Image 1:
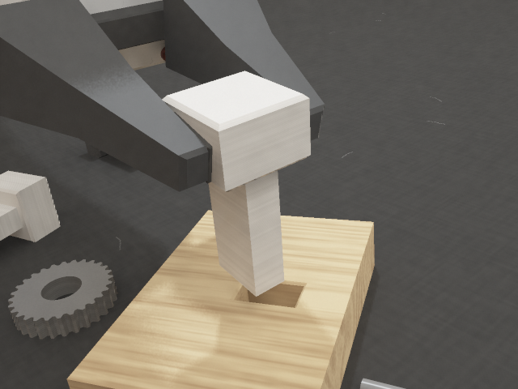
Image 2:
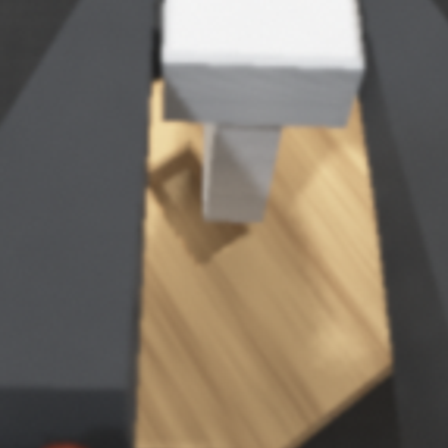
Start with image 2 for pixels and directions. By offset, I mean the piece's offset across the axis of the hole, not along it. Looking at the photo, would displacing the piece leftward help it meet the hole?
Yes
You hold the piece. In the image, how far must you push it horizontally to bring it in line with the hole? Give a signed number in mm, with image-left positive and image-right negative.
+6 mm
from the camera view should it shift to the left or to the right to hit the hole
to the left
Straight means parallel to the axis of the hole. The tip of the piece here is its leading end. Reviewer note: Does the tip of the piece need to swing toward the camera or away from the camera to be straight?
The tip needs to swing 5° away from the camera.
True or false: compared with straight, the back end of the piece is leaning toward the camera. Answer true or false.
false
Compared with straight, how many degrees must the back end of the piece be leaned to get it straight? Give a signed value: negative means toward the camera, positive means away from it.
-5°
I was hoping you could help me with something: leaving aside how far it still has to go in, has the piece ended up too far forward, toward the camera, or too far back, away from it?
back
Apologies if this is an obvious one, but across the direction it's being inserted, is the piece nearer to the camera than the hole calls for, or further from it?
further
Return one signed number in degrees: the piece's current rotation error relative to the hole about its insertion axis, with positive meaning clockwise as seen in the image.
35
